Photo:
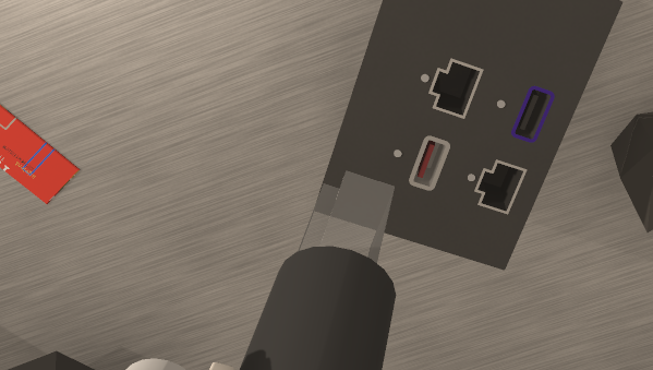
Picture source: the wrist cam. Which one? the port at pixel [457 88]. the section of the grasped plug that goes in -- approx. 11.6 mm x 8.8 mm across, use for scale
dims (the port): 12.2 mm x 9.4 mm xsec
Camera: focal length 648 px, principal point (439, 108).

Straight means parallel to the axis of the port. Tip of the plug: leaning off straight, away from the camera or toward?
Toward
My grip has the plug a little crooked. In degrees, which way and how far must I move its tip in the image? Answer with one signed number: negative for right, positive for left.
5°
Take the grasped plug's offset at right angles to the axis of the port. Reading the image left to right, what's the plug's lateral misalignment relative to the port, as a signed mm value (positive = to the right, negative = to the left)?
-16.3 mm
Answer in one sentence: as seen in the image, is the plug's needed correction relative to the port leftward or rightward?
Its needed correction is rightward.
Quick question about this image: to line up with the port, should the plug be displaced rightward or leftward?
It should be displaced rightward.
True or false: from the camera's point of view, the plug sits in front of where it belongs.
True
